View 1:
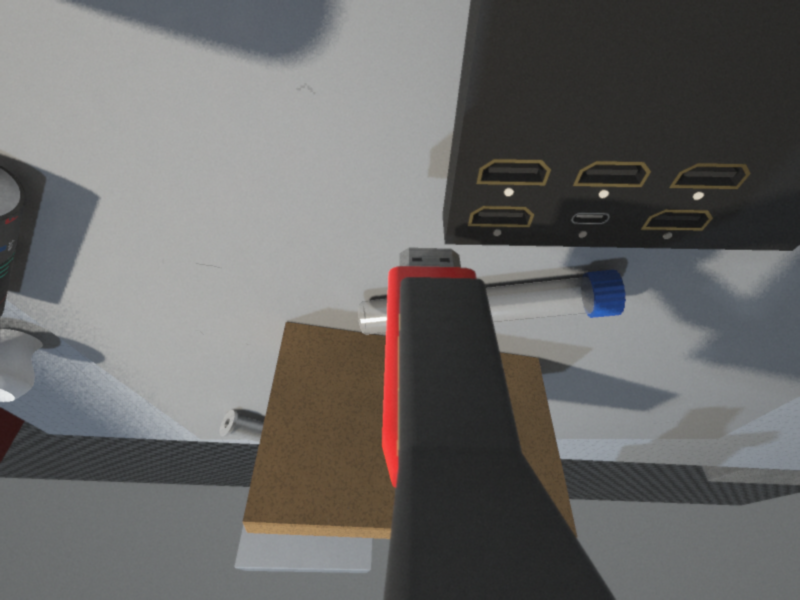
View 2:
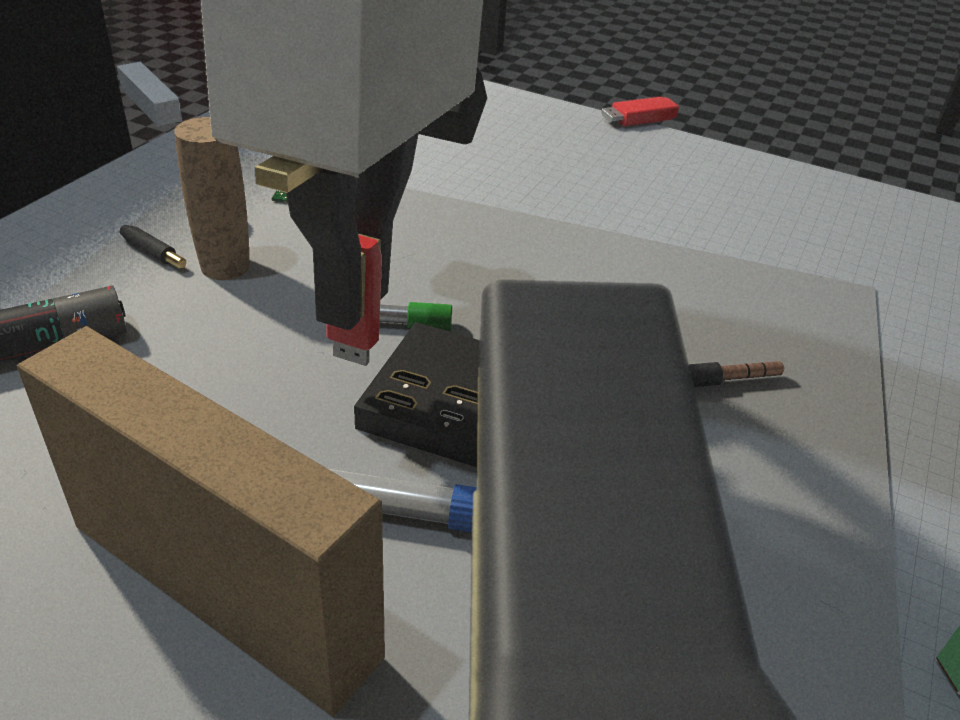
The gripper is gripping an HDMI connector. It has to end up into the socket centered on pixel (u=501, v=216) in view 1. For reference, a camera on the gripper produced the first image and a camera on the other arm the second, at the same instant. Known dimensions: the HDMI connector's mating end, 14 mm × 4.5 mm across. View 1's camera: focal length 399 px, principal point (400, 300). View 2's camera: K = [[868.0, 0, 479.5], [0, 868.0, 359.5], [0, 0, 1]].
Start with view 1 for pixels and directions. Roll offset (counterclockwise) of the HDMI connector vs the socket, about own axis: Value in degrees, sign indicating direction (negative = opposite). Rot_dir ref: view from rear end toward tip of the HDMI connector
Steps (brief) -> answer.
Across its tip, its midline runs from (399, 253) to (459, 255)
Matched to the socket, that would run from (399, 254) to (459, 255)
So it's rolled about 1° clockwise
Answer: -1
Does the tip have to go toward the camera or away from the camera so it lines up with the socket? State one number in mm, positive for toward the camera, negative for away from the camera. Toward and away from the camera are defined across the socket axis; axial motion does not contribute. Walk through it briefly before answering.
View 1: tip at (429, 254), socket at (501, 216)
View 2: tip at (352, 358), socket at (397, 398)
Let g be the gap along the axis, d the offset away from view 1's camera, and s the offset to the right in view 1
s ≈ -18.4 mm
In view 1 it looks 4.5 mm out along the axis: 0.69 g + 0.72 d + 0.09 s = 4.5
In view 2 it looks 15.6 mm out along the axis: 0.74 g - 0.66 d - 0.13 s = 15.6
Solving: g = 13.7 mm, d = -4.6 mm
Answer: -4.6
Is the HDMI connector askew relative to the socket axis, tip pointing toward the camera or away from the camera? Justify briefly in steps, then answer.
If it were straight, the HDMI connector would be seen about 47° from end-on
It's seen about 41° from end-on
Its rear end leans 47 - 41 = 6° toward the camera, so its tip points away from the camera
Answer: Away
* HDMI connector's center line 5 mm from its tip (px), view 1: (430, 269)
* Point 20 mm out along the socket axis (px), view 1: (514, 276)
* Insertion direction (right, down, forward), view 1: [0.01, -0.80, 0.59]
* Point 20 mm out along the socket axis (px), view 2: (397, 359)
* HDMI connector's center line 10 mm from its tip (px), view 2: (352, 336)
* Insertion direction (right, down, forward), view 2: [-0.06, 0.77, 0.64]
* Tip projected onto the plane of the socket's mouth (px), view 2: (353, 385)
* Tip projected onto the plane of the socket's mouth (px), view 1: (427, 215)
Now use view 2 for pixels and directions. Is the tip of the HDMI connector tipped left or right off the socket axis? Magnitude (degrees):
Left, 3 degrees
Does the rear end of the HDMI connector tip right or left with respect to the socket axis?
Right
